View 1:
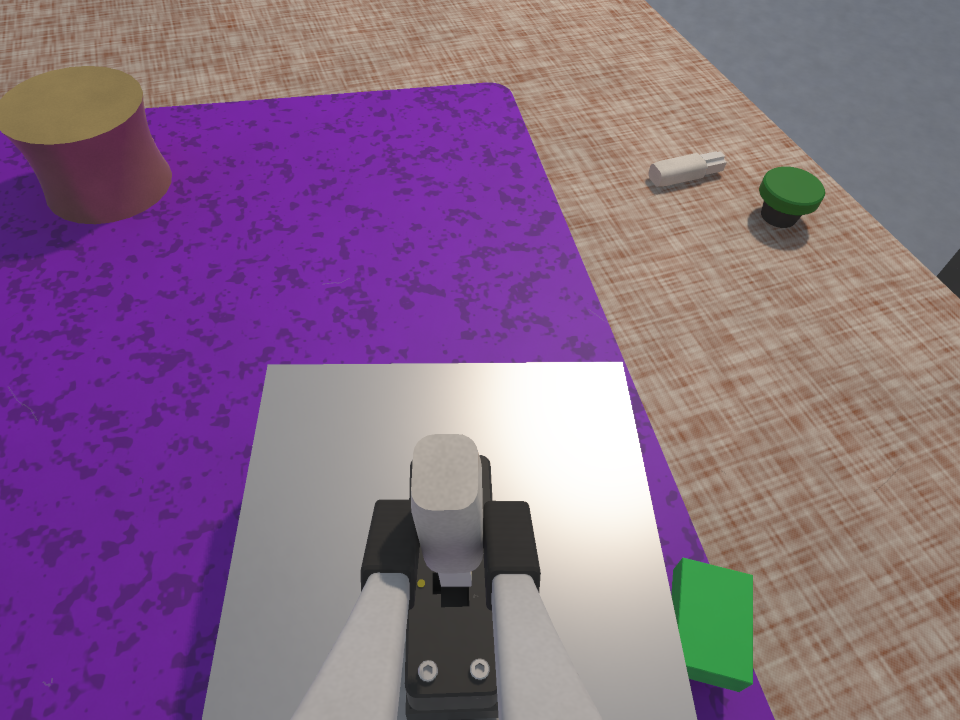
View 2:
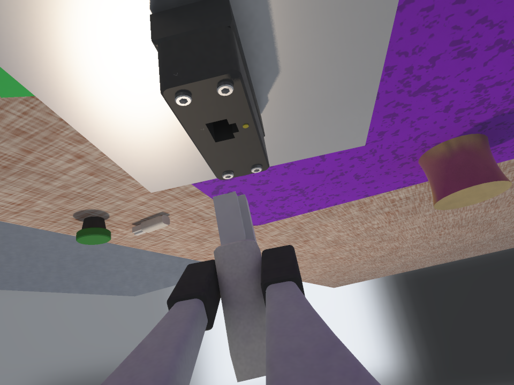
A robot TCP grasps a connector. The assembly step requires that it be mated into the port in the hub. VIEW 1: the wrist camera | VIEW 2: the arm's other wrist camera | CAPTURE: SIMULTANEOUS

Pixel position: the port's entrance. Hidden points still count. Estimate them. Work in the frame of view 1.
(454, 582)
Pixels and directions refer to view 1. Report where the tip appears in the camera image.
(456, 559)
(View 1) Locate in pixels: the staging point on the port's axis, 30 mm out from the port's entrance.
(456, 537)
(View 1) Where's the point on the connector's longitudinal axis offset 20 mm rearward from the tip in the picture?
(452, 528)
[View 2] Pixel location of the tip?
(228, 201)
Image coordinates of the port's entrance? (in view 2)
(220, 131)
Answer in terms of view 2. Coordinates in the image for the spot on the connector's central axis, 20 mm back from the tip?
(240, 266)
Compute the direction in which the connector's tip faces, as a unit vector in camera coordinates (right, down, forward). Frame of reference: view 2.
[-0.21, -0.87, 0.44]
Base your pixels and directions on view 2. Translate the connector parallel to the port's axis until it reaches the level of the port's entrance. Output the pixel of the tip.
(217, 124)
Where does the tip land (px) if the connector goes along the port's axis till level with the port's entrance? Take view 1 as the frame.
(455, 599)
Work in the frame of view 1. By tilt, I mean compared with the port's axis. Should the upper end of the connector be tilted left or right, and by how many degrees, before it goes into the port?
Right, 3 degrees
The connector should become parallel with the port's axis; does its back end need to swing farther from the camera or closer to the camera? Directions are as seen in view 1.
Farther
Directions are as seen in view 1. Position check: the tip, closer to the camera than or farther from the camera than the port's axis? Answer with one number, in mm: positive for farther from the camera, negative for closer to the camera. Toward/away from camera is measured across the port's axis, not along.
-4.1
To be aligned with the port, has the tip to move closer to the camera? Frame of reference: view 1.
No
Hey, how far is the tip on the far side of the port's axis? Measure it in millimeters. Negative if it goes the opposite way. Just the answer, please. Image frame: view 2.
-4.1
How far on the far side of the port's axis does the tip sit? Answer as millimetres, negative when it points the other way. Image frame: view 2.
-4.1
